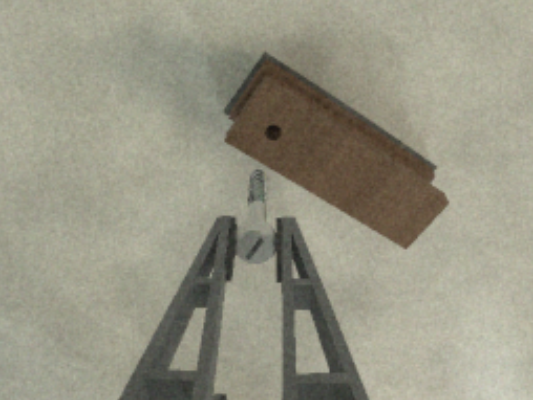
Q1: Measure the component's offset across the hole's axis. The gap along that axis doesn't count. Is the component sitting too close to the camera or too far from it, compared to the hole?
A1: Too close

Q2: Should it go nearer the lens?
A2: No

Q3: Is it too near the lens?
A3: Yes

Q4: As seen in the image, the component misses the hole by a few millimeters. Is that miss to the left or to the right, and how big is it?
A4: To the left, 4.0 mm

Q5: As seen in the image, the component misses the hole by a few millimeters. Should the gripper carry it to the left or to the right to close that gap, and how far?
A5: To the right, 4.0 mm
